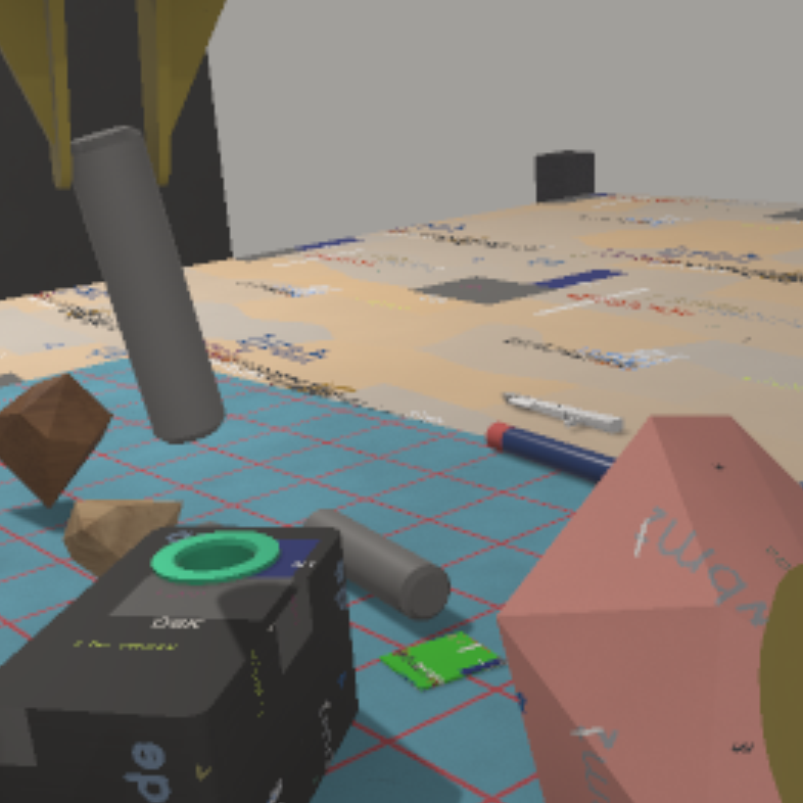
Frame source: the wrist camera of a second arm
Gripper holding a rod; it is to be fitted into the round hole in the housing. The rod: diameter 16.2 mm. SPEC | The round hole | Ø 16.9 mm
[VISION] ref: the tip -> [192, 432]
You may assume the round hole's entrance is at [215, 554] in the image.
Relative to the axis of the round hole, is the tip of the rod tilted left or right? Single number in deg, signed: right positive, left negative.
+9
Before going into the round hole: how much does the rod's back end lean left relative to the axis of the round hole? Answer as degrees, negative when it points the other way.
+9
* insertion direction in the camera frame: [0.10, 0.94, 0.34]
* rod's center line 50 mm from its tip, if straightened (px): [159, 196]
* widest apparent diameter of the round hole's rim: 77 px
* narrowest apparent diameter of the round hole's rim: 27 px
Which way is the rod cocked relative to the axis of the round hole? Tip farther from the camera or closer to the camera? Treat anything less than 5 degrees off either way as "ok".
ok
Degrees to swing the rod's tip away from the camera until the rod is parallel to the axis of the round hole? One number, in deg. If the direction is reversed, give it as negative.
-2
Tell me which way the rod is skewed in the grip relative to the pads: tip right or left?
right
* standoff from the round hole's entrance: 27.0 mm
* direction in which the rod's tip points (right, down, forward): [0.25, 0.89, 0.39]
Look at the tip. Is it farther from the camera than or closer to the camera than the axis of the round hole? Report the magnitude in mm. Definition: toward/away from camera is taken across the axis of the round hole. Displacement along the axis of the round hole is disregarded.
farther, 4.4 mm
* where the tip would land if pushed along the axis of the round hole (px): [209, 548]
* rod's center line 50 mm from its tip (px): [121, 205]
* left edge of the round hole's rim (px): [177, 559]
